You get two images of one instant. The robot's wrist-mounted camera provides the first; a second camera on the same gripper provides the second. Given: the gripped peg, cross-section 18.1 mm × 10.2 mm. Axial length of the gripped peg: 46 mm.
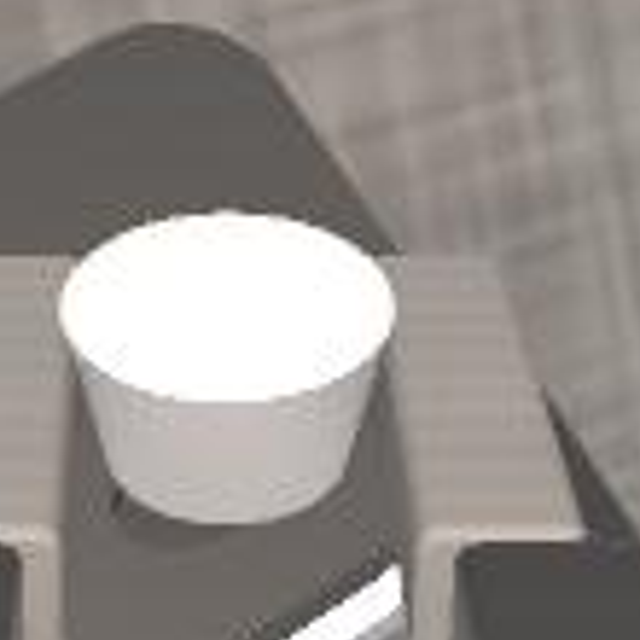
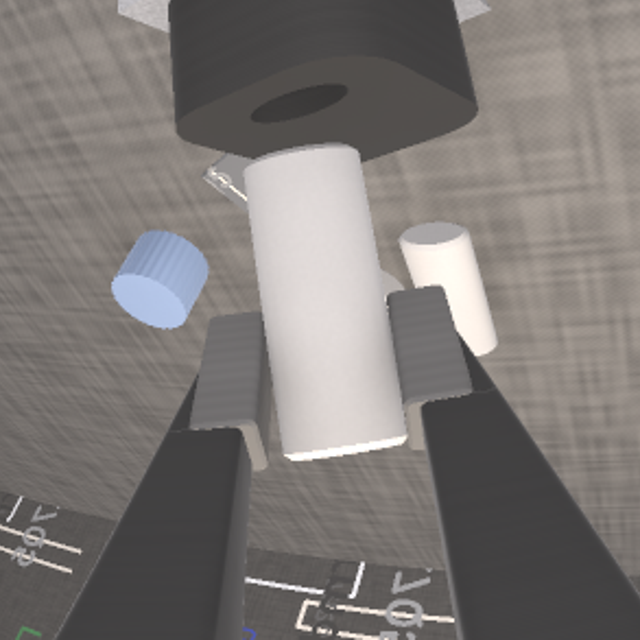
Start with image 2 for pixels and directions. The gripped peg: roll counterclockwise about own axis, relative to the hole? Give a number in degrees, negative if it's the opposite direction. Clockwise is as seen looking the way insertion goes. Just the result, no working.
-31
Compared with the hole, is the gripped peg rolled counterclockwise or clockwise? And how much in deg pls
Clockwise, 31°
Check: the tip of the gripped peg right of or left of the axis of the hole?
Left
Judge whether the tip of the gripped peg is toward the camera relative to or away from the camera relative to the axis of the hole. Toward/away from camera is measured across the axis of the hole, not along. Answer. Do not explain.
Toward
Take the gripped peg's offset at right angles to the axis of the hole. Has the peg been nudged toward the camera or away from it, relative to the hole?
Toward it
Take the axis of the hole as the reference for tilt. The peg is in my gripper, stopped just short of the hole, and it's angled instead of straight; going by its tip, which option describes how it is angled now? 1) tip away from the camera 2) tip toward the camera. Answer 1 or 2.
1
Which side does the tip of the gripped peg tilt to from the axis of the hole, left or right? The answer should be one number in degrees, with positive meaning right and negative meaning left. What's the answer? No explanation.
-1
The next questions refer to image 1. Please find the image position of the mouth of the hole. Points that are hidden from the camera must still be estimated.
[214, 463]
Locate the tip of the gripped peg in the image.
[227, 455]
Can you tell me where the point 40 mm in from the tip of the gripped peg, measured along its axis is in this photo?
[226, 325]
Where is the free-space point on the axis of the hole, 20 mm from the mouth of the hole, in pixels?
[220, 401]
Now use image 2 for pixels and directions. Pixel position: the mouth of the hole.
[298, 104]
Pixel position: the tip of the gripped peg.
[299, 155]
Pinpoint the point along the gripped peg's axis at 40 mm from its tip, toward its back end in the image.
[341, 415]
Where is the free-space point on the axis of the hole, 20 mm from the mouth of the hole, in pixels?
[314, 225]
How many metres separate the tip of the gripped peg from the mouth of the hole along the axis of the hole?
0.0090 m
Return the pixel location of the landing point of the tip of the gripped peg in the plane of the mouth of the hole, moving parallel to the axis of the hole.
[292, 102]
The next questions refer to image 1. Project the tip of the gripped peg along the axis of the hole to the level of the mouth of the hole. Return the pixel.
[224, 480]
